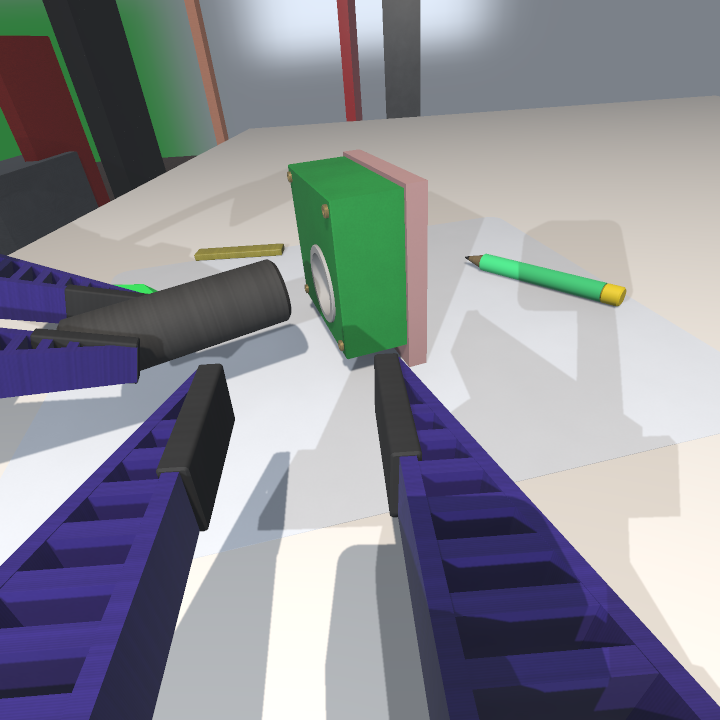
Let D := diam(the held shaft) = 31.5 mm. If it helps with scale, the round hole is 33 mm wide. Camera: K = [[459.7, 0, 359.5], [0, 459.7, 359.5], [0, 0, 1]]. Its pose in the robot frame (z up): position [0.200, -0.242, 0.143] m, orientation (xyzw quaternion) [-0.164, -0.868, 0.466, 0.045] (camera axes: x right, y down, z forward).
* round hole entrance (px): (320, 284)
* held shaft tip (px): (280, 289)
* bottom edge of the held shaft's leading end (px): (289, 315)
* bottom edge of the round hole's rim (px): (327, 315)
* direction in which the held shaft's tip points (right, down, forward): [0.89, -0.35, 0.30]
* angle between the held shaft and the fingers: 25 degrees
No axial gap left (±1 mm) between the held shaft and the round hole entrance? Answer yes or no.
no
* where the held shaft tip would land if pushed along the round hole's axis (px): (322, 280)
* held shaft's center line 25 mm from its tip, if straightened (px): (230, 299)
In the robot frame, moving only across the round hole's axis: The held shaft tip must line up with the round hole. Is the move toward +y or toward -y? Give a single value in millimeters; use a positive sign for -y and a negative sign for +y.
5
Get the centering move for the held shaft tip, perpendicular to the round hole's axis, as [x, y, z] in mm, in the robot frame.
[0.0, -5.2, -4.6]
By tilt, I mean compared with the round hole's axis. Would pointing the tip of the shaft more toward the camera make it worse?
No
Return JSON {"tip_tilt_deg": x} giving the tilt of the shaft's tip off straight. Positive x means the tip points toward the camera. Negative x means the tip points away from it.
{"tip_tilt_deg": -6}
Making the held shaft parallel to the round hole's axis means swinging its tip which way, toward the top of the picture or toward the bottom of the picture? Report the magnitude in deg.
down, 6 degrees
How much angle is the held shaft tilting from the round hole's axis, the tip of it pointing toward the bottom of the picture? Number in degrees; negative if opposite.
-6
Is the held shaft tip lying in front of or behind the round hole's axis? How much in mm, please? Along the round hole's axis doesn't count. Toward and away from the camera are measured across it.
Hard to tell from this view: somewhere between 17 mm in front and 5 mm in front. A closer look or another angle would help.
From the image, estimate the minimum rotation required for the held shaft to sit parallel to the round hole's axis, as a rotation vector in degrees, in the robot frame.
[0, -3, -8]
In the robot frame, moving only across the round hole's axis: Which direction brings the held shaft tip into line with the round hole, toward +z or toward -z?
-z
